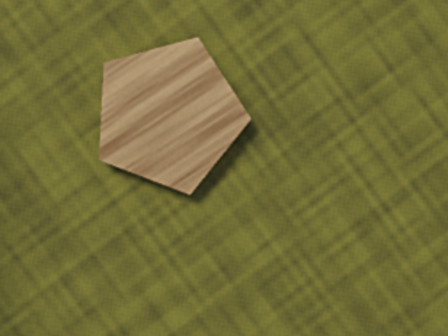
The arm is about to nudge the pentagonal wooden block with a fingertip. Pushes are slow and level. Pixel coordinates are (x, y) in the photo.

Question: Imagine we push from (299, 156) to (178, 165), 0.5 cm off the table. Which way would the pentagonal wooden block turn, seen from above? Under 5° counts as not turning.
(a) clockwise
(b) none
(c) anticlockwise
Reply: a
